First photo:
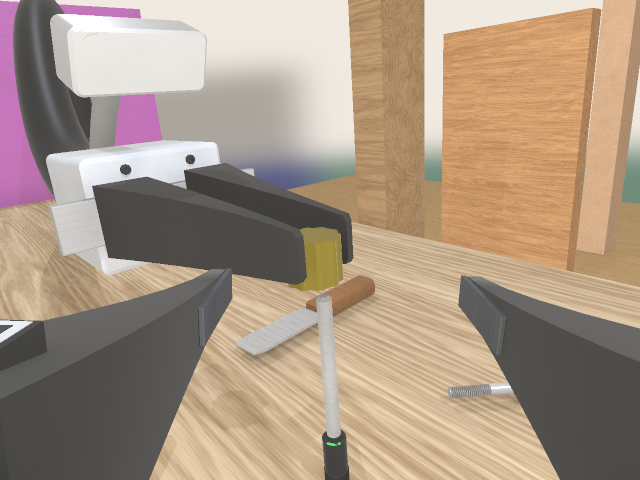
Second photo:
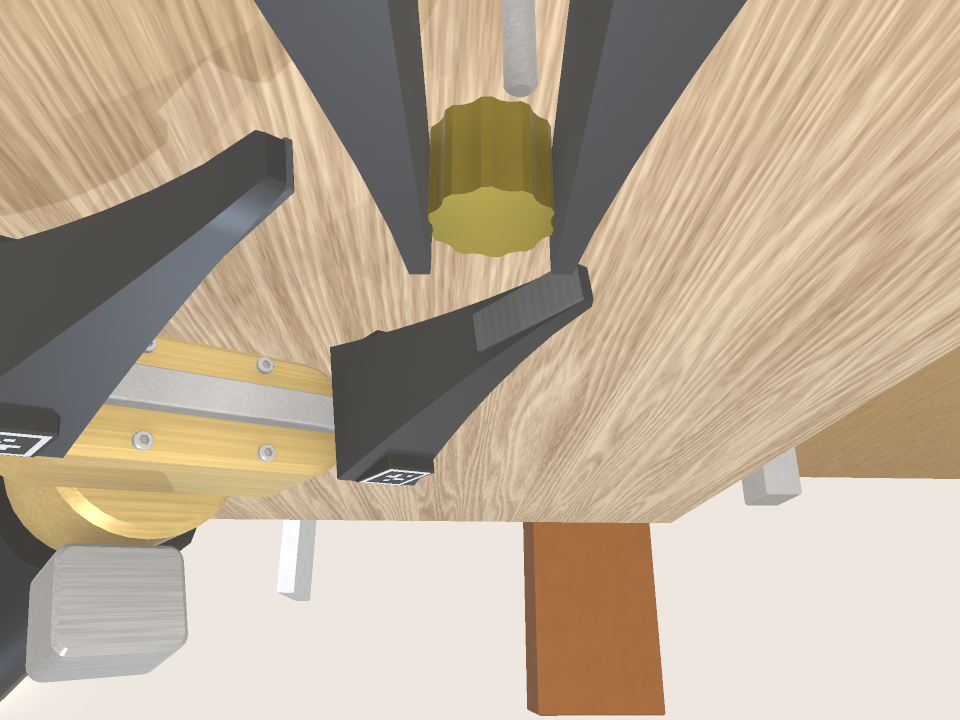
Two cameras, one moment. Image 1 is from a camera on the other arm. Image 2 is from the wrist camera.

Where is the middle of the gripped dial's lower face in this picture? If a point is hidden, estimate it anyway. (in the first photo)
x=314, y=279

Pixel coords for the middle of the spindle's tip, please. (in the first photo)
x=323, y=295

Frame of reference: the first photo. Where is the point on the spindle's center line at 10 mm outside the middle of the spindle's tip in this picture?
x=321, y=270

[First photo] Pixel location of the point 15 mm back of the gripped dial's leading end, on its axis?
x=311, y=238

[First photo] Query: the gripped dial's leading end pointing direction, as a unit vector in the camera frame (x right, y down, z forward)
[0.07, 0.95, 0.30]

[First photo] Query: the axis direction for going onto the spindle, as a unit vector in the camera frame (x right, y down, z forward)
[0.07, 0.95, 0.30]

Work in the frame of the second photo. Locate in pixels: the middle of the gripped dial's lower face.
x=490, y=139

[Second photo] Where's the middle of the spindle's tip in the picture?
x=520, y=90

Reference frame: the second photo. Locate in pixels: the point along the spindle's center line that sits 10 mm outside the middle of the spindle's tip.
x=522, y=140

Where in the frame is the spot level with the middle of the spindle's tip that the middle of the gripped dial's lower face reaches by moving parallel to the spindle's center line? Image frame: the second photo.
x=490, y=97

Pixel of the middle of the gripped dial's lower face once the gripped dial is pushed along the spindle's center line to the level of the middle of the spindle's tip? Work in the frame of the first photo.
x=316, y=301

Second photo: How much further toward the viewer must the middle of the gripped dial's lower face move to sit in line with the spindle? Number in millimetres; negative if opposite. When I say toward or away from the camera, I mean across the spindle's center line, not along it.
1.4

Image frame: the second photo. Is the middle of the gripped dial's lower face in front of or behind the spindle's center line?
Behind

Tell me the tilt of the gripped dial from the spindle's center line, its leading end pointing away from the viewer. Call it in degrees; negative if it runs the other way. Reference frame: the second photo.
0

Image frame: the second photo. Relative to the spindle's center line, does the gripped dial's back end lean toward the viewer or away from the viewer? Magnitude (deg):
0°
